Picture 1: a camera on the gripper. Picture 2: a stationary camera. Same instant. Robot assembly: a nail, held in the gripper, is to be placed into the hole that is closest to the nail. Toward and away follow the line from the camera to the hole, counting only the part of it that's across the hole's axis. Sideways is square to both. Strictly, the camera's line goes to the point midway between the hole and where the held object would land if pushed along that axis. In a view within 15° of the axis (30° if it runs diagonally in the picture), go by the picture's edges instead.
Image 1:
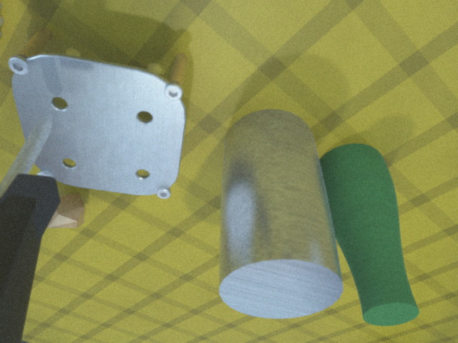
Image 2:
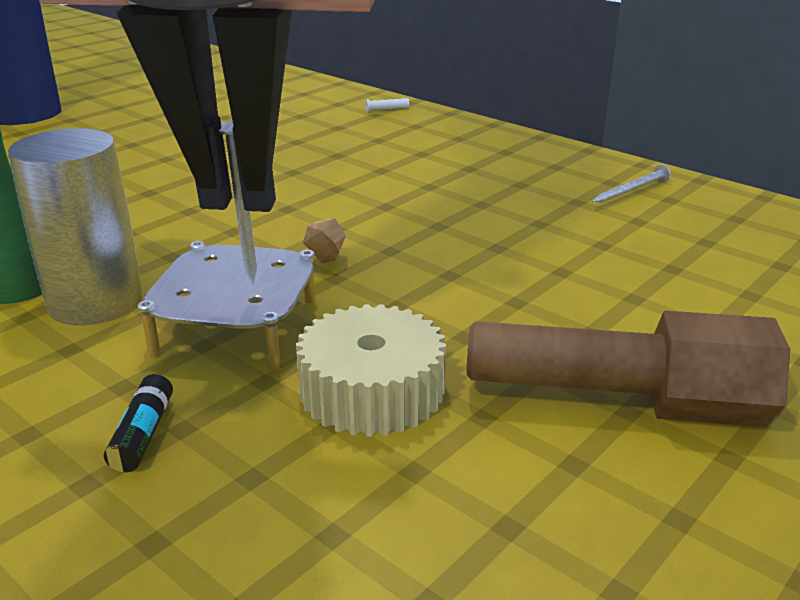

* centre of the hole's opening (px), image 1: (59, 104)
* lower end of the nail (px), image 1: (51, 114)
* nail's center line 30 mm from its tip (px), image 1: (17, 174)
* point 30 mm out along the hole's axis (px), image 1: (26, 160)
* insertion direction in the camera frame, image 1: [0.02, -0.71, 0.71]
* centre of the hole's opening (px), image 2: (255, 299)
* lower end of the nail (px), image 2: (253, 284)
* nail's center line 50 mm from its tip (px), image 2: (237, 168)
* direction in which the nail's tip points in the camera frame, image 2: [0.02, 0.85, 0.52]
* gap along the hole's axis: 7.6 mm
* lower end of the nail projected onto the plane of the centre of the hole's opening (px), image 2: (254, 300)
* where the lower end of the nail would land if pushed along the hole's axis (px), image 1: (58, 101)

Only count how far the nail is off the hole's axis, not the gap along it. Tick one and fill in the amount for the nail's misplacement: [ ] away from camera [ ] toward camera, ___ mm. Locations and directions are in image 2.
Toward camera, 1.0 mm

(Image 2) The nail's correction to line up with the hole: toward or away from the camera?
Away

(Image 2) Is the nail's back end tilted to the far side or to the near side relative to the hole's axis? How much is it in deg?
0°

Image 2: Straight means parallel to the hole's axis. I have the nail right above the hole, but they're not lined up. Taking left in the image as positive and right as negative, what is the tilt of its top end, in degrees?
2°

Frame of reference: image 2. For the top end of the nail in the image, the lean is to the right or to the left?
left
